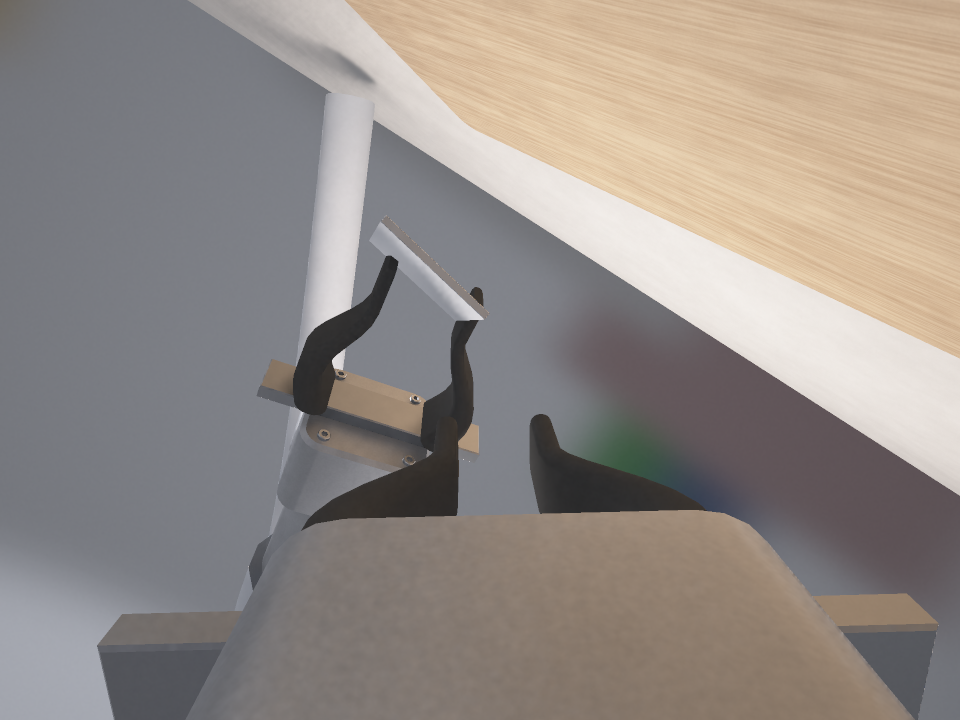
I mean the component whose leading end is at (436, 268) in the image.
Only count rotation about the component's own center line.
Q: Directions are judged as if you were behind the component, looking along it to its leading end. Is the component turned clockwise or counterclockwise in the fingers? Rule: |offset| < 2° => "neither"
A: counterclockwise
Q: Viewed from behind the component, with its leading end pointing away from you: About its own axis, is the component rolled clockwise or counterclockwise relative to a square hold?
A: counterclockwise
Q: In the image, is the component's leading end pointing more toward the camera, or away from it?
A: toward
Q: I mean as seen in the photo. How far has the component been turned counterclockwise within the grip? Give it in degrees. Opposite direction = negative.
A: -22.6
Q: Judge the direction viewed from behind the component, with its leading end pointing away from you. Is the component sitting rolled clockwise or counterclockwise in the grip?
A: counterclockwise
